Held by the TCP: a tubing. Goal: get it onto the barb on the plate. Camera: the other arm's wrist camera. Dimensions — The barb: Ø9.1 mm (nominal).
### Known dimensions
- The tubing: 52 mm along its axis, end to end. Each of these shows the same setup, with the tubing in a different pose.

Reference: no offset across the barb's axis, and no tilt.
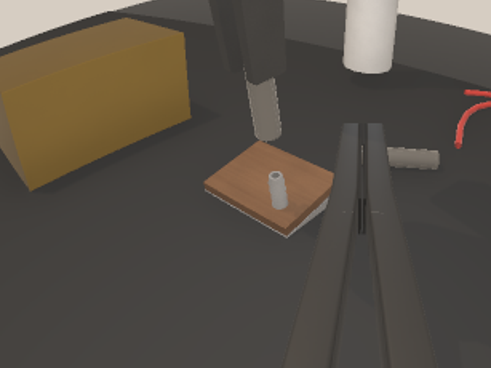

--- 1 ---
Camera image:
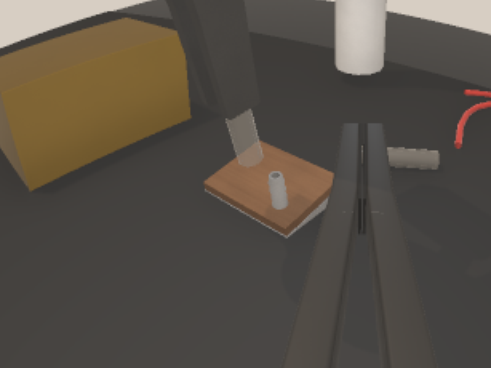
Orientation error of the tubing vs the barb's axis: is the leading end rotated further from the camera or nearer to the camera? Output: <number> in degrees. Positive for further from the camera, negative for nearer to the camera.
1.8
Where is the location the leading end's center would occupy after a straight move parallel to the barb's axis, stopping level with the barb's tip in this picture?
[254, 177]
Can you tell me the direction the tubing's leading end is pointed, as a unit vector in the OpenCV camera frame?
[0.08, 0.70, 0.71]

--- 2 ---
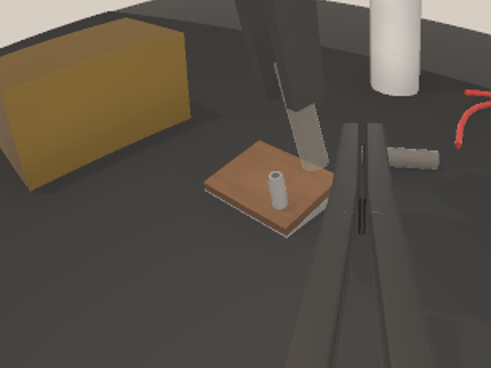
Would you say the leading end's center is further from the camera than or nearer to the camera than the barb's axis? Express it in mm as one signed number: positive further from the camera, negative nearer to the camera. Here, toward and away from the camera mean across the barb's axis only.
-14
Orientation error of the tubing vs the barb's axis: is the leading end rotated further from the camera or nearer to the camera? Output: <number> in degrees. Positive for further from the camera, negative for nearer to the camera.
-11.2
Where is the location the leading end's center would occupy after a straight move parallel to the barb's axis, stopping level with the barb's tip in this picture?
[317, 187]
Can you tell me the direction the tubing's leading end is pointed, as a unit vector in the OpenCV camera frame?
[0.20, 0.82, 0.53]

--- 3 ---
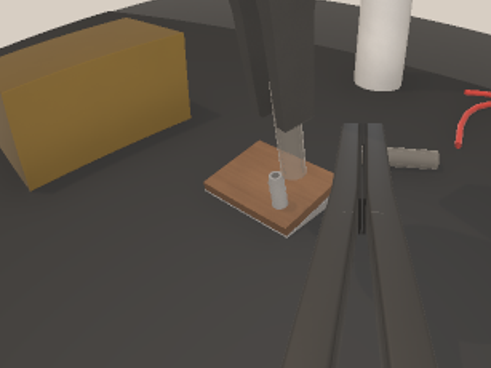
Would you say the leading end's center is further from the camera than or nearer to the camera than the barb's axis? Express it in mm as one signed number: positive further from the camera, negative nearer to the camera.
-6
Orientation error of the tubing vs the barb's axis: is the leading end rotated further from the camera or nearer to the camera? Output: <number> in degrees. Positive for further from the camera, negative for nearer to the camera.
0.5
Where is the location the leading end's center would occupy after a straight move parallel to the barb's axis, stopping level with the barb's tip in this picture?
[294, 180]
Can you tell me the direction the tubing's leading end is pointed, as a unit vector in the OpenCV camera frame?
[0.02, 0.73, 0.68]

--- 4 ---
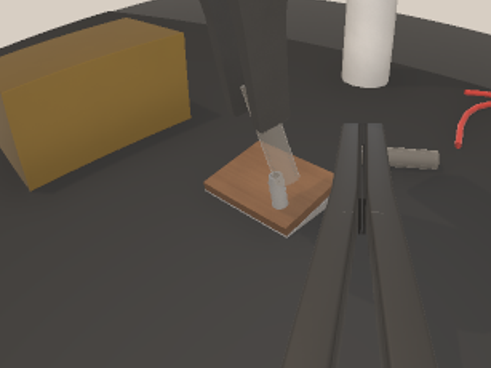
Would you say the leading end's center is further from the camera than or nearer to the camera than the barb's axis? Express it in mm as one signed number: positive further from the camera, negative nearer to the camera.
-9
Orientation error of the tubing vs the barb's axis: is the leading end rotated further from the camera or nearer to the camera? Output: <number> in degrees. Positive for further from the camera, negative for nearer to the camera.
-17.5
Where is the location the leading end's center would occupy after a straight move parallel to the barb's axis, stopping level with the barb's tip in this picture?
[288, 184]
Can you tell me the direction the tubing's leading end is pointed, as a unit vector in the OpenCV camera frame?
[0.26, 0.86, 0.44]

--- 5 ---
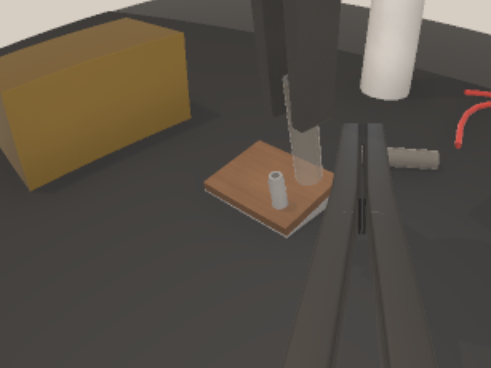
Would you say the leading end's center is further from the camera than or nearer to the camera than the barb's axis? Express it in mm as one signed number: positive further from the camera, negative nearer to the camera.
-21
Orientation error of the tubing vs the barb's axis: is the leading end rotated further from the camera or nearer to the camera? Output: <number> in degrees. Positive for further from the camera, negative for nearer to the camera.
0.2
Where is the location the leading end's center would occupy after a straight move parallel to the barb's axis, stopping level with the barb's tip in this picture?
[311, 198]
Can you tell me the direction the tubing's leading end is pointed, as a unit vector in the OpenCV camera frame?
[0.03, 0.73, 0.68]

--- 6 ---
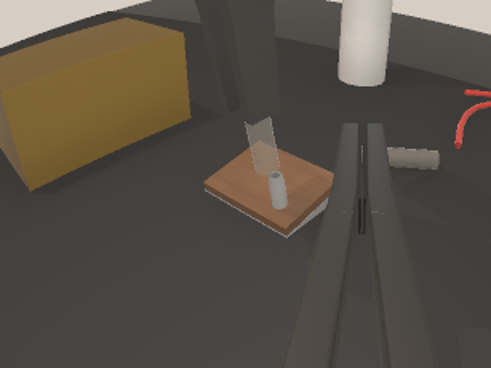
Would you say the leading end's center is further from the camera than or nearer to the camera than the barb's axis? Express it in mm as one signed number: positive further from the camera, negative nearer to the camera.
3
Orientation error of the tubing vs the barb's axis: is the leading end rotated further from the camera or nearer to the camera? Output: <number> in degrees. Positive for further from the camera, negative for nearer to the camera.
-5.4
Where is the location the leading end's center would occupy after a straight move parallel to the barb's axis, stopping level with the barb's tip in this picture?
[268, 172]
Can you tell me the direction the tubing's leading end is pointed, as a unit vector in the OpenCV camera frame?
[0.08, 0.79, 0.61]

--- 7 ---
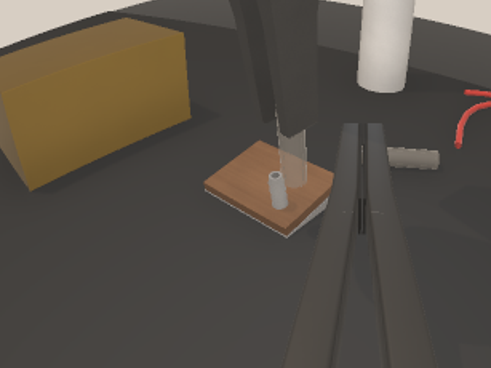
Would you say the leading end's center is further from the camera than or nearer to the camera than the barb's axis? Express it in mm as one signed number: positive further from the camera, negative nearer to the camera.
-10
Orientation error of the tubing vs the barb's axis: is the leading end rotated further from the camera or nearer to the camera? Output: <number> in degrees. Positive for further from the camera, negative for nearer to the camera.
-2.0
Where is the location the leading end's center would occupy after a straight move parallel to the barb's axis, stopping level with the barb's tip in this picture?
[295, 185]
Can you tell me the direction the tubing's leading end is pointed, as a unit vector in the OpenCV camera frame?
[-0.01, 0.77, 0.64]
